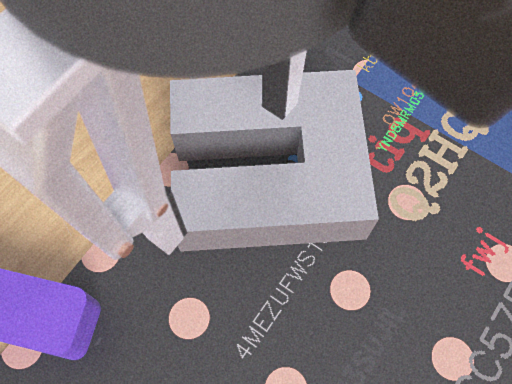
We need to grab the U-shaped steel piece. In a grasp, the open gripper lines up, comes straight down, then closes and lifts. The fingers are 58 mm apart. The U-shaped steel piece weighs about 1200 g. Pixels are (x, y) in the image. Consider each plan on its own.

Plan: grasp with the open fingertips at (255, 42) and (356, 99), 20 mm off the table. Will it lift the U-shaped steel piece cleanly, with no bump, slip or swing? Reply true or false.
false

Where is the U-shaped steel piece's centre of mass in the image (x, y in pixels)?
(274, 159)

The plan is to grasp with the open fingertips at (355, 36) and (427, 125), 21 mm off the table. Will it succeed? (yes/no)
no
